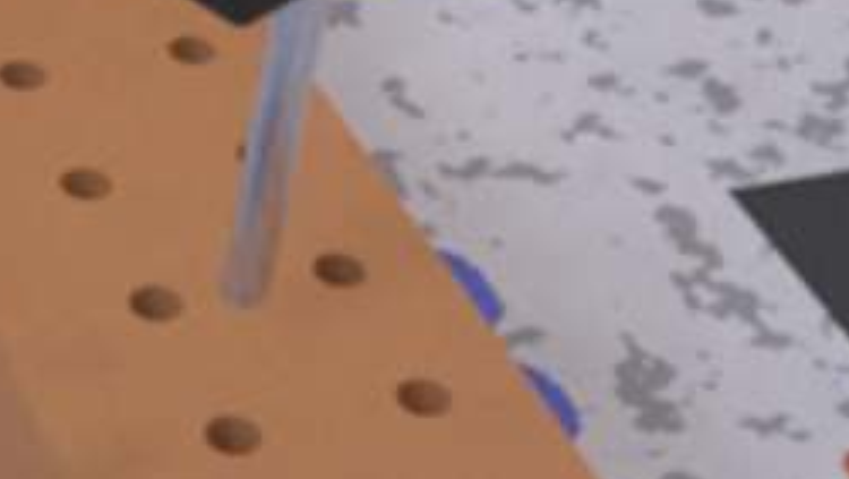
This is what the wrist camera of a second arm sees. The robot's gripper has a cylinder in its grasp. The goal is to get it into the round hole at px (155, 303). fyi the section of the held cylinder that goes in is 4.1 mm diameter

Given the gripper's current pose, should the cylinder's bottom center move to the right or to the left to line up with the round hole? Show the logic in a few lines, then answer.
Bottom at (244, 292), round hole at (155, 303)
Gap along the axis ≈ 7.1 mm
Pushed straight in, it lands at (234, 357)
Its miss has a component of 85.2 px to the right
Scale that way ≈ 11.88 px/mm
Offset = 85.2 / 11.88 = 7.2 mm
=> Left
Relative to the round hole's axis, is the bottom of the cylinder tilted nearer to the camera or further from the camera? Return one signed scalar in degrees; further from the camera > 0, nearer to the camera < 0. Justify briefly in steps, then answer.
If it were straight, the cylinder would be seen about 51° from end-on
It's seen about 50° from end-on
Its top leans 51 - 50 = 1° nearer to the camera, so its bottom points further from the camera
=> +1
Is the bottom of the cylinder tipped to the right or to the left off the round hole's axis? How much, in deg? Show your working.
Bottom at (244, 292)
20 mm back along its center line: (282, 98)
If it were straight, that would be at (272, 93)
The difference has a component of 10.2 px to the right
At about 12.92 px/mm, that's 10.2 / 12.92 = 0.8 mm
Its top leans asin(0.8 / 20) = 2° that way, so its bottom points to the left
=> 2 deg left
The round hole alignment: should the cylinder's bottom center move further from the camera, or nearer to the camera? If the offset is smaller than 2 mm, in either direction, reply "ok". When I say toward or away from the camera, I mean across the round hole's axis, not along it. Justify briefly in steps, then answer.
Bottom at (244, 292), round hole at (155, 303)
Gap along the axis ≈ 7.1 mm
Pushed straight in, it lands at (234, 357)
Its miss has a component of 44.0 px nearer to the camera
Scale that way ≈ 7.63 px/mm
Offset = 44.0 / 7.63 = 5.8 mm
=> Further
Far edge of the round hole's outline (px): (158, 285)
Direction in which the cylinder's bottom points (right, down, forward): [-0.14, 0.76, 0.63]
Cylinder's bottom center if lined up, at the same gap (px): (163, 237)
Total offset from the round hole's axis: 9.2 mm
